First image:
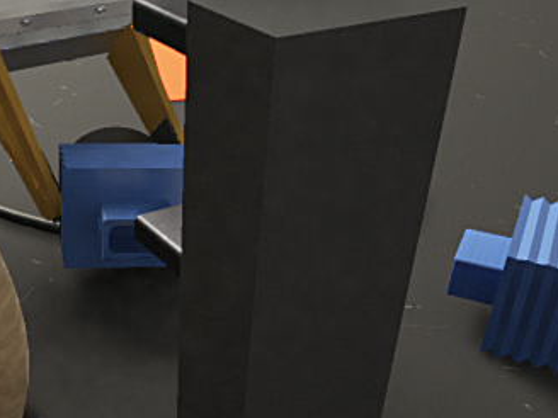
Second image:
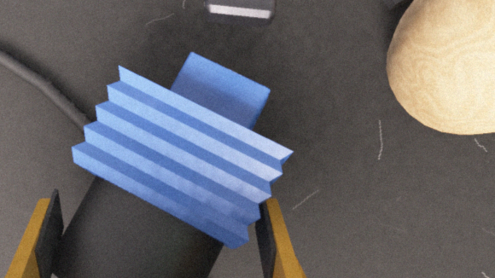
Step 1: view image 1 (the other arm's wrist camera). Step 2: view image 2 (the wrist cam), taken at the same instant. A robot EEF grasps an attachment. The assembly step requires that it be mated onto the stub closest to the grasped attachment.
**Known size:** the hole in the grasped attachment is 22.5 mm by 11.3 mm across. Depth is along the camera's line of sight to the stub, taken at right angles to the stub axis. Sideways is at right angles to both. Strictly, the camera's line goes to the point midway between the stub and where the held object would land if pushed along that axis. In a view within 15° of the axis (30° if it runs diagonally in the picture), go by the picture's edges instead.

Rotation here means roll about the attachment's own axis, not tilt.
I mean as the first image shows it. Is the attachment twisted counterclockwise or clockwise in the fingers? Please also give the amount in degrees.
Clockwise, 4.1°

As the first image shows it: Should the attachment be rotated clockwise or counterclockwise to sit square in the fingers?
Counterclockwise
